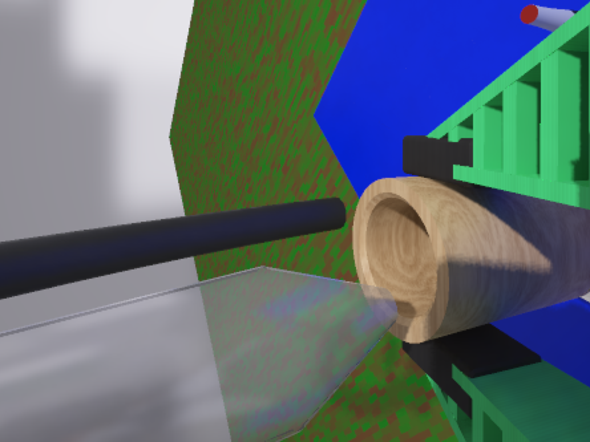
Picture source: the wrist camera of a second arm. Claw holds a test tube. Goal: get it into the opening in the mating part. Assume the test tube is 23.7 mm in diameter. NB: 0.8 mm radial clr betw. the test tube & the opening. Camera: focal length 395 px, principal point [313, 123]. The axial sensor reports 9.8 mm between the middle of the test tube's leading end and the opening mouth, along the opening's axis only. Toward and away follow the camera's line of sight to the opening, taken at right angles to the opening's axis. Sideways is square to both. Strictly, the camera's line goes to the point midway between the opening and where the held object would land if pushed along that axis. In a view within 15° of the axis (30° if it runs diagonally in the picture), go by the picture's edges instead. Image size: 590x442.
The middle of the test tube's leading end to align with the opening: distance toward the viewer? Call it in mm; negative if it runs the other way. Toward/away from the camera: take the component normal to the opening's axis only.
-9.3

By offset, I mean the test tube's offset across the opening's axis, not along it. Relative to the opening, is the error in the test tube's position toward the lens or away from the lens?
Toward the lens

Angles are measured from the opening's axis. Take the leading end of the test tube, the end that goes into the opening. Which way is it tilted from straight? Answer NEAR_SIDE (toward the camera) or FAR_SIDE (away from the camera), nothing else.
NEAR_SIDE

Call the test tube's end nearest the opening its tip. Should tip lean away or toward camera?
away

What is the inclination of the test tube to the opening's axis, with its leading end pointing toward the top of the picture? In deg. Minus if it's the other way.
5

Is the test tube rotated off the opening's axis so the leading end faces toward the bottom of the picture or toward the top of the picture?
up
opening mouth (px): [392, 256]
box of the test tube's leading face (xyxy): [378, 287, 397, 322]
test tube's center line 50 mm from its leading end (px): [67, 414]
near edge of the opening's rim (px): [428, 246]
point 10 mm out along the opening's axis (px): [352, 262]
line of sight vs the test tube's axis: 61°
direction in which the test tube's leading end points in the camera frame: [0.91, -0.09, 0.41]
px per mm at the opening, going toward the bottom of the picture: 4.8
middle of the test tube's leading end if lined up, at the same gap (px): [353, 262]
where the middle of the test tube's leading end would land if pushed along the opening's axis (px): [430, 295]
